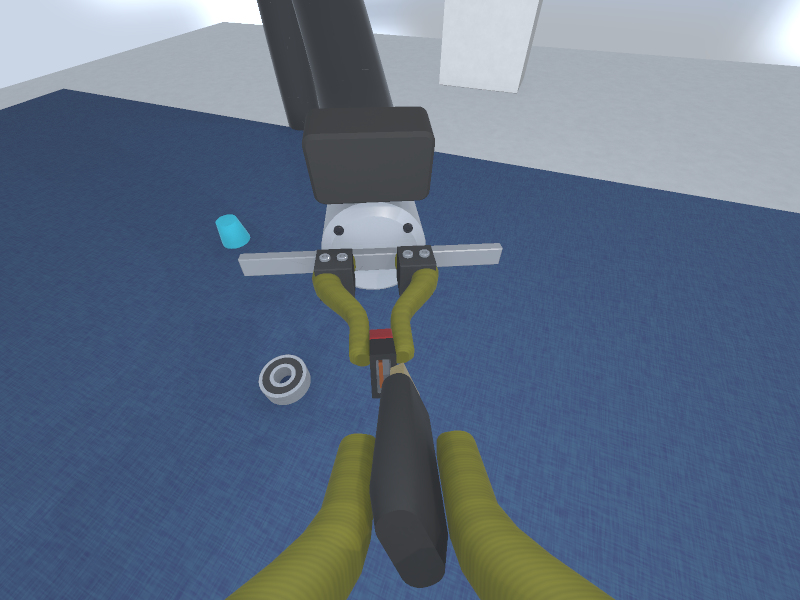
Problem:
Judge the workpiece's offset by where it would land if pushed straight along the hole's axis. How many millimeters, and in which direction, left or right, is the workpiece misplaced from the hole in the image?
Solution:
6.4 mm, right
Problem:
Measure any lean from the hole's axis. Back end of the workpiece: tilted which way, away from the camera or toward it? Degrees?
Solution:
Toward the camera, 5°
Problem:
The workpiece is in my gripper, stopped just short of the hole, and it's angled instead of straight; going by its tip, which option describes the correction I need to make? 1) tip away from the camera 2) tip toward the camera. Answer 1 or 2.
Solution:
2
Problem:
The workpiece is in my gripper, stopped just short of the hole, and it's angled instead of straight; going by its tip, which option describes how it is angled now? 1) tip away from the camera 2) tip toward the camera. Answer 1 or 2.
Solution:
1
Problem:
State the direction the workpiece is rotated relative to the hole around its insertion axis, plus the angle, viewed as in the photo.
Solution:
counterclockwise, 23°
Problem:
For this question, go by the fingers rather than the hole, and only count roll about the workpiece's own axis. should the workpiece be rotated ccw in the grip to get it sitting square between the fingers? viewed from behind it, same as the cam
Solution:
no
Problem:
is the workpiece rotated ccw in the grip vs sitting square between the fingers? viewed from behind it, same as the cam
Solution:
yes
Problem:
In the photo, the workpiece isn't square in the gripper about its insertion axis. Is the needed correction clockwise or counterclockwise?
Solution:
Clockwise
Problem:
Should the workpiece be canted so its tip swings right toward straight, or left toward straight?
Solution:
Left
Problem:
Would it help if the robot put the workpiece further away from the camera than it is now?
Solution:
Yes
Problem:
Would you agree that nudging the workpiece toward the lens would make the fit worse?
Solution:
Yes
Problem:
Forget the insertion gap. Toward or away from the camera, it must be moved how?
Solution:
Away from the camera
